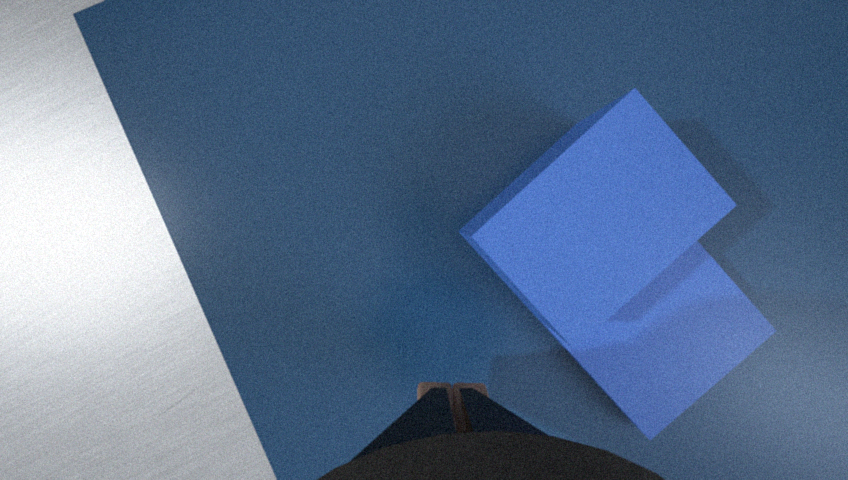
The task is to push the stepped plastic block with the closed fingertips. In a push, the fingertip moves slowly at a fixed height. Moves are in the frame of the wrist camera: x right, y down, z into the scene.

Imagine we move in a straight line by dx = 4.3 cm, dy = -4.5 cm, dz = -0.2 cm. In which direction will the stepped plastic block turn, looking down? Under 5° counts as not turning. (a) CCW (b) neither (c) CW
b

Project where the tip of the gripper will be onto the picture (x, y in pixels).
[589, 269]

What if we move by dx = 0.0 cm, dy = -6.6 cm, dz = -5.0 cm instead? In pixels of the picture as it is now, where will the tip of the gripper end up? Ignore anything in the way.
[468, 180]

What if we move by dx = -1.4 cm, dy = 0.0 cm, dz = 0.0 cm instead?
[407, 409]

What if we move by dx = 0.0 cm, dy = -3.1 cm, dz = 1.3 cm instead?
[448, 304]

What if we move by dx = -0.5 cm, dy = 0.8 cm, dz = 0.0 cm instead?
[434, 433]

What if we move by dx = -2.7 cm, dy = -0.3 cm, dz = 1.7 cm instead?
[372, 381]
